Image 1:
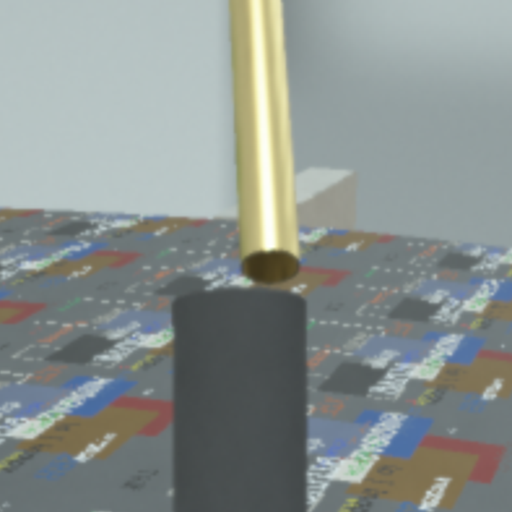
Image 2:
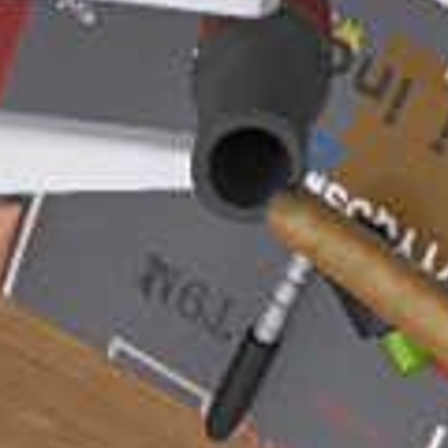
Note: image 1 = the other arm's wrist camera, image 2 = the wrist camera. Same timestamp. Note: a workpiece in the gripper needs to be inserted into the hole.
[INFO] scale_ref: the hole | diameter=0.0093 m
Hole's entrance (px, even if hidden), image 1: [239, 298]
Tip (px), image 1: [270, 266]
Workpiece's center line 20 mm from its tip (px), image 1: [262, 121]
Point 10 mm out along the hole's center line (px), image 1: [238, 198]
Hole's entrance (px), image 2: [248, 167]
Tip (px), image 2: [291, 210]
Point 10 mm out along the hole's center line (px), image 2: [244, 197]
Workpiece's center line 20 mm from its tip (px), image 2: [374, 270]
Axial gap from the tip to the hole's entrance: 4 mm
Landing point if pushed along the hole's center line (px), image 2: [292, 197]
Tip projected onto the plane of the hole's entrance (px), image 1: [270, 306]
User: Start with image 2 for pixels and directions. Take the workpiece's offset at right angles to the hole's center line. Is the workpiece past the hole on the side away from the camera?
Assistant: Yes
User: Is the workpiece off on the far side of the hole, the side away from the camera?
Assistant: Yes
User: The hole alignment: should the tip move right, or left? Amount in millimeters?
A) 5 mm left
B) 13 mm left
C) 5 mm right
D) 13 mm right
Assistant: A
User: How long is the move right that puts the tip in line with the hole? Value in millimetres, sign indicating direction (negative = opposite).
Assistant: -5
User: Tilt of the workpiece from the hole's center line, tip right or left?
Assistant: Left
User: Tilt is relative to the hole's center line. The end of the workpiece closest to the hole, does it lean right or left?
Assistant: It leans left.
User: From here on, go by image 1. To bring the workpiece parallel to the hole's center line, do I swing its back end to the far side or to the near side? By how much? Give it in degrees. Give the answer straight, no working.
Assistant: 25 degrees to the near side
